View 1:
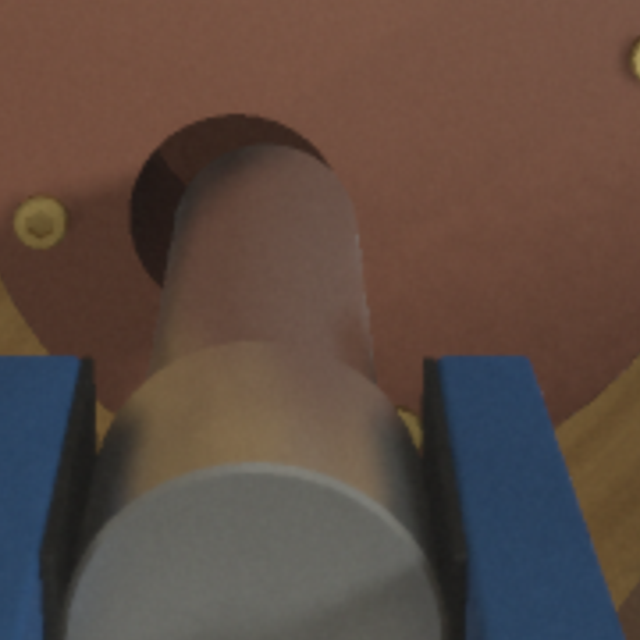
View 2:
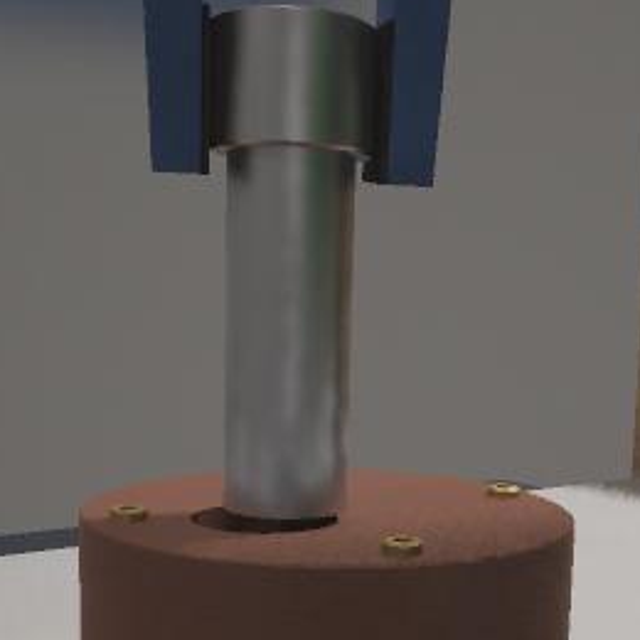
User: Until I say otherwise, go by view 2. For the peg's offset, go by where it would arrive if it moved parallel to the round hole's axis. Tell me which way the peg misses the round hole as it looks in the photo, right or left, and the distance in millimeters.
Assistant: Right, 3.7 millimeters

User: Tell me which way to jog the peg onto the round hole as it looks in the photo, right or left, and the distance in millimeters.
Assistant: Left, 3.7 millimeters

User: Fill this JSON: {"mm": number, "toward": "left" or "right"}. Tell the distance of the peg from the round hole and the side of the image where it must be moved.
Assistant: {"mm": 3.7, "toward": "left"}
